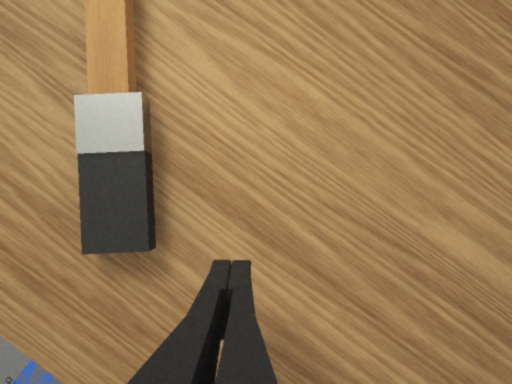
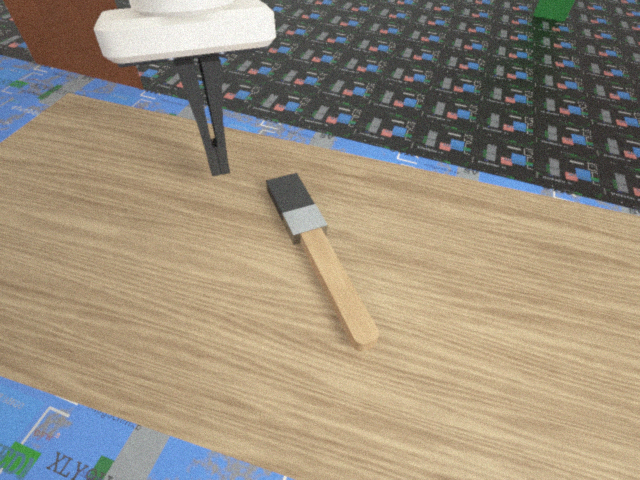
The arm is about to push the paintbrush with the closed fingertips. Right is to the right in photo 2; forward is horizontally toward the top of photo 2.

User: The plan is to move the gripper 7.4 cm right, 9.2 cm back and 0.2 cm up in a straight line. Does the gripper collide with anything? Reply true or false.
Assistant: false
